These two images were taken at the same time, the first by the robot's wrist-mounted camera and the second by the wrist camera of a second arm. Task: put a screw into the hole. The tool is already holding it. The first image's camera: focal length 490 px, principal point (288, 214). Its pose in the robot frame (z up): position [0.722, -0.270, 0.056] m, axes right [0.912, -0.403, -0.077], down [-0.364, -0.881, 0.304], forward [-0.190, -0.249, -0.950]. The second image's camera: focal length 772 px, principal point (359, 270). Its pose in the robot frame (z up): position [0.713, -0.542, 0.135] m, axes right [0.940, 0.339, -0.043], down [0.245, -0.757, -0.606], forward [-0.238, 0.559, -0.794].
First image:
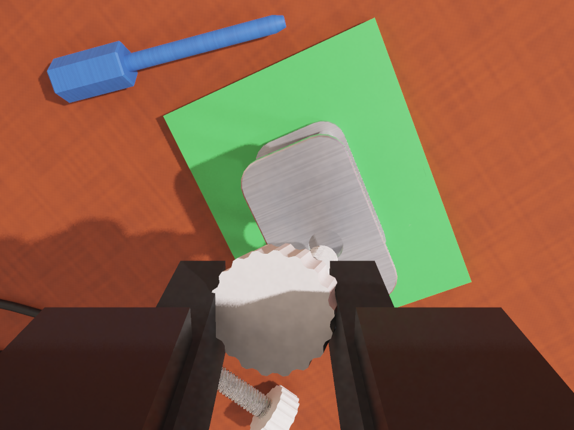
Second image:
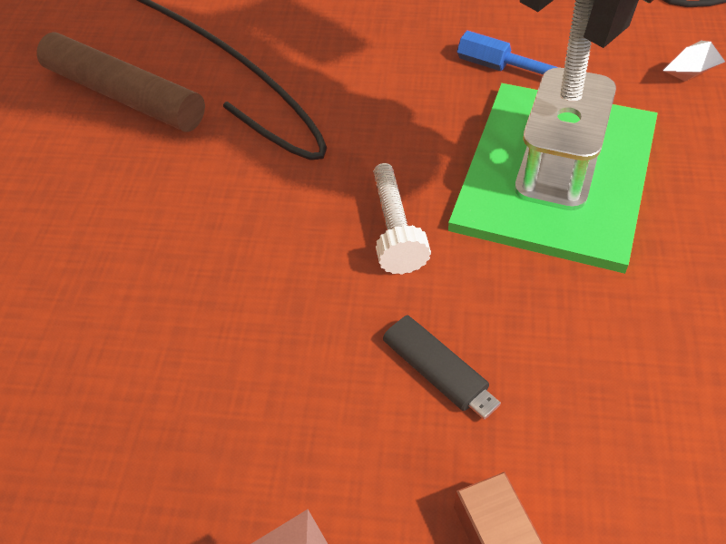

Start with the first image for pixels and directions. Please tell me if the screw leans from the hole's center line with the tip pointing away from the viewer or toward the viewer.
away
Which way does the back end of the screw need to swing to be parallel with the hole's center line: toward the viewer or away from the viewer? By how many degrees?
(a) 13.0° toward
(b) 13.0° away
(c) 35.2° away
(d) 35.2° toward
b
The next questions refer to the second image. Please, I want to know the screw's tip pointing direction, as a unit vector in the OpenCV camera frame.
[0.01, 0.80, 0.60]
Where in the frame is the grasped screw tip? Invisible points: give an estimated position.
(570, 96)
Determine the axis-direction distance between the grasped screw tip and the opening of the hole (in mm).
8.6 mm
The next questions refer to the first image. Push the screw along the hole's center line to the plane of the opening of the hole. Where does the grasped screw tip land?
(322, 248)
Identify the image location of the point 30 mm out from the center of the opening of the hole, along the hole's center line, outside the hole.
(325, 301)
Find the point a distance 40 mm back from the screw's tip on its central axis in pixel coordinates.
(279, 304)
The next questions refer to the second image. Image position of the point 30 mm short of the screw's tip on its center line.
(584, 14)
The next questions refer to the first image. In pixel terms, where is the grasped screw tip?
(322, 261)
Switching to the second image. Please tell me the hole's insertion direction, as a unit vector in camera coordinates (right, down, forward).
[0.04, 0.61, 0.79]
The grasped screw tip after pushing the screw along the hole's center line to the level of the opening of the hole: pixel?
(566, 115)
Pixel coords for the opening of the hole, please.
(569, 115)
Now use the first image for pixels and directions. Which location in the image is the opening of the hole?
(325, 246)
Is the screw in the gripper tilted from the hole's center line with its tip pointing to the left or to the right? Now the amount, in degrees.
right, 9.3°
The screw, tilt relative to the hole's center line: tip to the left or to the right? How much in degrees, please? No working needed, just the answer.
right, 9.3°
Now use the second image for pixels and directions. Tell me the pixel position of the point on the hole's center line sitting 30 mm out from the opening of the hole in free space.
(584, 47)
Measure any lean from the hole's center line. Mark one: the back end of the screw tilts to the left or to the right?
left
